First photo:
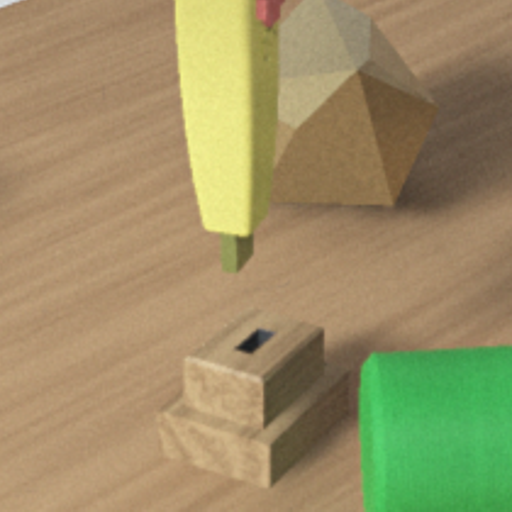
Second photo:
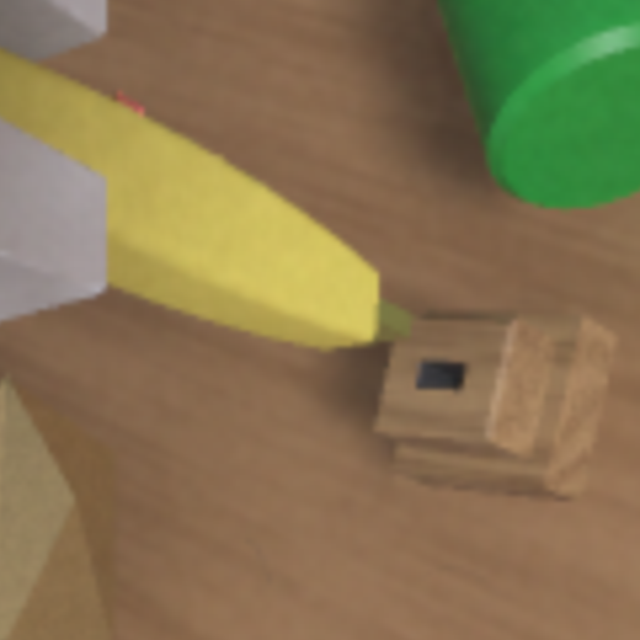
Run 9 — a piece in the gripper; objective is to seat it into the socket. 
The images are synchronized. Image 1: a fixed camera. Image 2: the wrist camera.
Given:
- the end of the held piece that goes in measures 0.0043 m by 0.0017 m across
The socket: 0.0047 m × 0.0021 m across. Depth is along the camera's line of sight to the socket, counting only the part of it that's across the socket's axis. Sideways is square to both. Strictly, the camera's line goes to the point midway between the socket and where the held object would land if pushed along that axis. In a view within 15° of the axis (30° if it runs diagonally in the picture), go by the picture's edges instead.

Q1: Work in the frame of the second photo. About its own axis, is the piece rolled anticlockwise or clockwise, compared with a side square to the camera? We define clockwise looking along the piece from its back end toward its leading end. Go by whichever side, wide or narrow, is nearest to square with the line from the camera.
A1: Anticlockwise

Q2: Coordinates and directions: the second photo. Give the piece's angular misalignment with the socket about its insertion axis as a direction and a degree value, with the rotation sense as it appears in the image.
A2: anticlockwise 9 deg

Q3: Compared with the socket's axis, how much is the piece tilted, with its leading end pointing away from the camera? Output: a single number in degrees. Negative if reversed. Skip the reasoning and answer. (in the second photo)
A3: 1

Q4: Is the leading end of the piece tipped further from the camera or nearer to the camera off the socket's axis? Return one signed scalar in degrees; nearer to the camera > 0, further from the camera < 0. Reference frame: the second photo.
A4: -1

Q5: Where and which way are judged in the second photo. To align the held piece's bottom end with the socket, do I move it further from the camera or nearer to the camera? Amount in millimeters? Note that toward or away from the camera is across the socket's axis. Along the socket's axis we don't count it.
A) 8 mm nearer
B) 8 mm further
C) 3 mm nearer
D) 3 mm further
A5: D

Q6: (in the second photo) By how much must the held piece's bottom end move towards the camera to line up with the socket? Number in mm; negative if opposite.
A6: -3
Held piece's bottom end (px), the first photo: (238, 263)
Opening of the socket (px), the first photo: (255, 341)
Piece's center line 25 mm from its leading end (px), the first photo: (229, 40)
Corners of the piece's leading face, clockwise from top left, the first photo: (238, 251), (254, 254), (237, 274), (221, 272)
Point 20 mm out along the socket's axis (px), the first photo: (253, 171)
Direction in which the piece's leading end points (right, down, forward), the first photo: [-0.03, 0.93, 0.37]
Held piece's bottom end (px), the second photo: (389, 329)
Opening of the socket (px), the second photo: (441, 375)
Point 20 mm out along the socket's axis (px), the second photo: (277, 294)
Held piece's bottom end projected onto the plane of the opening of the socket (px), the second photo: (476, 373)
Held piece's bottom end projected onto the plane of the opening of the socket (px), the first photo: (239, 357)

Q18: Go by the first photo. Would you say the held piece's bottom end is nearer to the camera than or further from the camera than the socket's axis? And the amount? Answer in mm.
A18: Nearer, 3 mm

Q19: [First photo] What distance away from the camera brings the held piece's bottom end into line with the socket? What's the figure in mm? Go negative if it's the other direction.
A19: 3
